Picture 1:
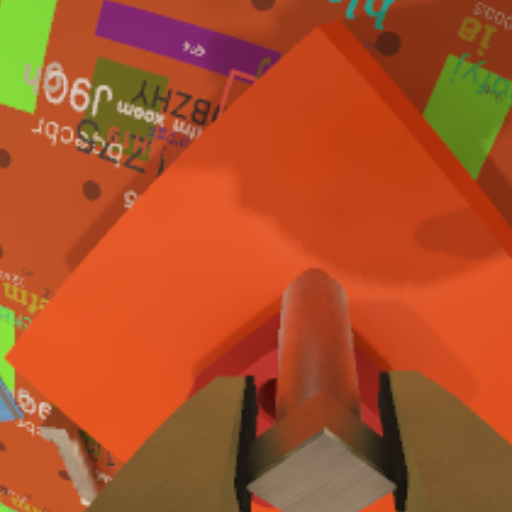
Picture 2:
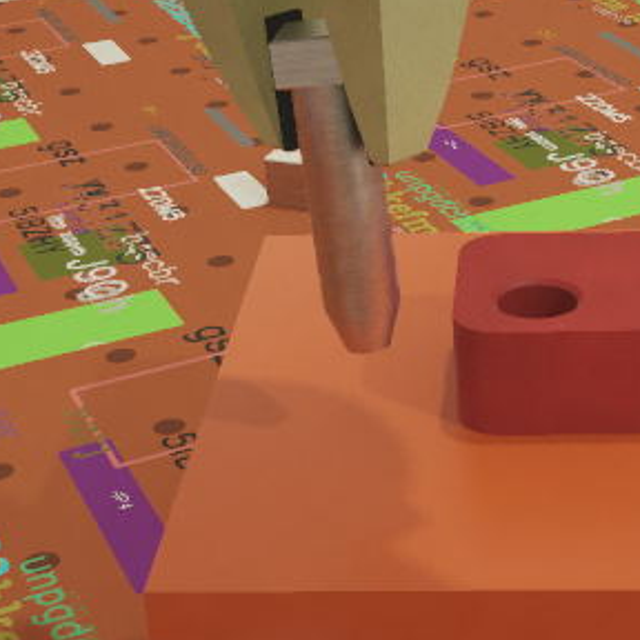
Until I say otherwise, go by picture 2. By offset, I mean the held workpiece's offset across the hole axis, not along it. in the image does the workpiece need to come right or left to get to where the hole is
right

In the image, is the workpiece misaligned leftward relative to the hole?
Yes

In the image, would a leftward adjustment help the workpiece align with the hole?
No

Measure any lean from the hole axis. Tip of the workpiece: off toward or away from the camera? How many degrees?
Toward, 7°

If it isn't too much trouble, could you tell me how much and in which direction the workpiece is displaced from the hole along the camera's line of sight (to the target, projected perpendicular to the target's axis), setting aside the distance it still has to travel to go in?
21.1 mm toward the camera

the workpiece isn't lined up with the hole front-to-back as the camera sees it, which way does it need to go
back, away from the camera

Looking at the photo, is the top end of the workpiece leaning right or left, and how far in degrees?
Left, 4°

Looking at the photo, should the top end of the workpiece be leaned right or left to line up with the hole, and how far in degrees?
Right, 4°

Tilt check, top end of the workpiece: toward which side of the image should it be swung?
Right
